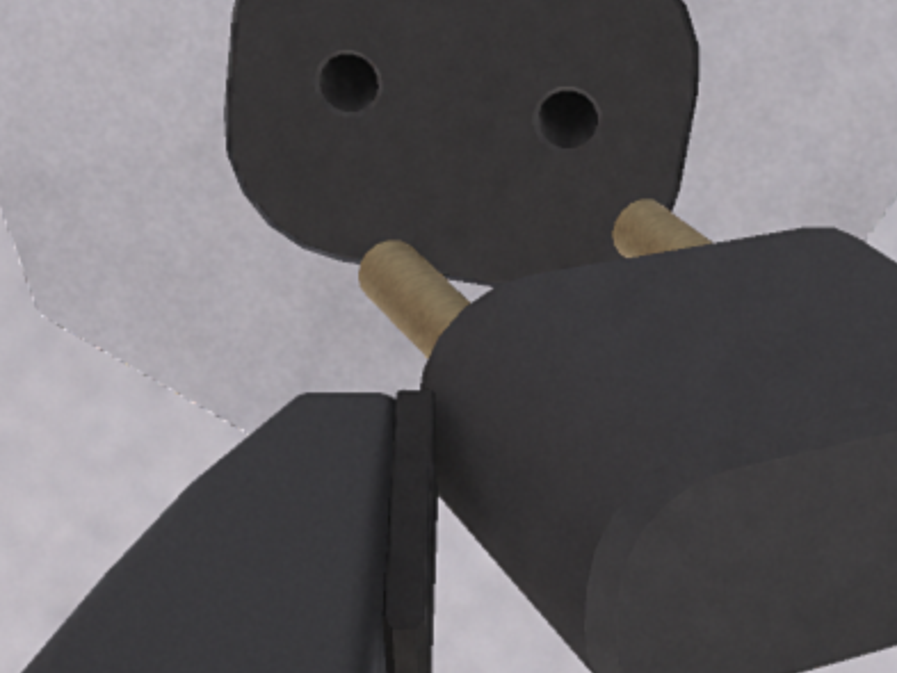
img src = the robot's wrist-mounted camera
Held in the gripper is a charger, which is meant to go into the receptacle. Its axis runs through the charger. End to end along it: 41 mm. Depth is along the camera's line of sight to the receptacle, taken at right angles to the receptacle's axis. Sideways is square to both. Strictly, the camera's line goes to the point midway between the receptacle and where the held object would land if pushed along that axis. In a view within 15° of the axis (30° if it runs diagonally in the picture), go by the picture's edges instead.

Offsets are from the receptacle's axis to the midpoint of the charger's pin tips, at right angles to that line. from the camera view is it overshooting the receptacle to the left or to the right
to the right
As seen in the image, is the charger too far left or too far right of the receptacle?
Too far right
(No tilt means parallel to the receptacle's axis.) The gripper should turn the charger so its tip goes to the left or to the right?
So the tip goes to the right.
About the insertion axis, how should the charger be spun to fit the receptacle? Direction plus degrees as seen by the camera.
CW 7°
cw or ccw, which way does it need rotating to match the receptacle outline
cw
